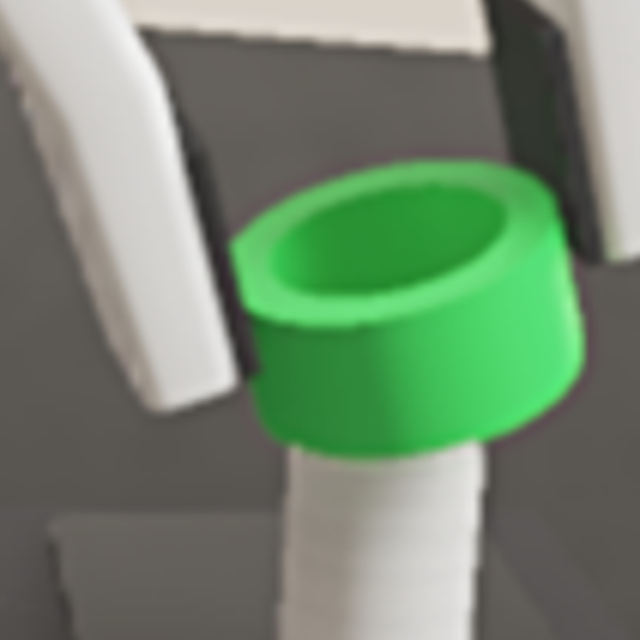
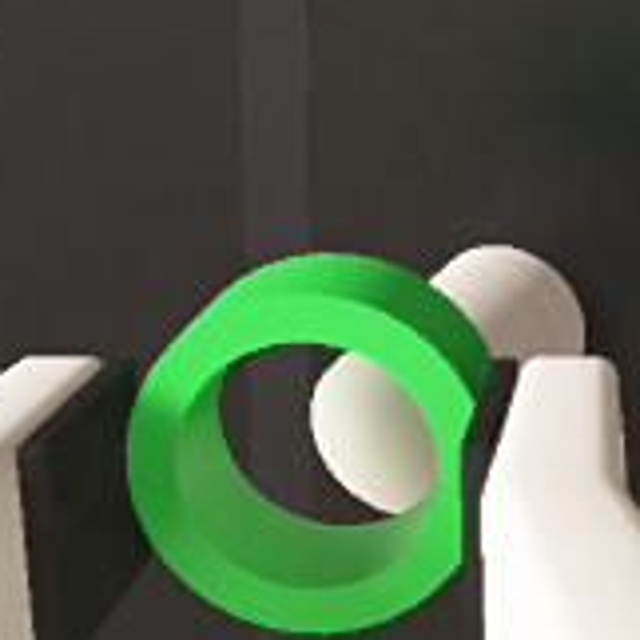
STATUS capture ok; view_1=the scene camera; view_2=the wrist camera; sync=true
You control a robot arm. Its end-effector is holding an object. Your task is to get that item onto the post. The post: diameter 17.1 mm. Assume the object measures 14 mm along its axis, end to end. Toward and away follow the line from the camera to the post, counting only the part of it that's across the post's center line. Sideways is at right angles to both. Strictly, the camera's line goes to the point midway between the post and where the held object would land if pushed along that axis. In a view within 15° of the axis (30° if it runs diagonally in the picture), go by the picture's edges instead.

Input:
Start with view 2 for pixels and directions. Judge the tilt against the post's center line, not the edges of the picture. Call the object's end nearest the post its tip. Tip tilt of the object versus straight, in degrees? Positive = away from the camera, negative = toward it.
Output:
+19°

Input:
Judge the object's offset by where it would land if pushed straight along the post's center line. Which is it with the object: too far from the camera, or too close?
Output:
Too close to the camera, 4 mm.

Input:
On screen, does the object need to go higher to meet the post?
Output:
No

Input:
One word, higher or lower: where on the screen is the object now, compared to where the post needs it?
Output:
higher
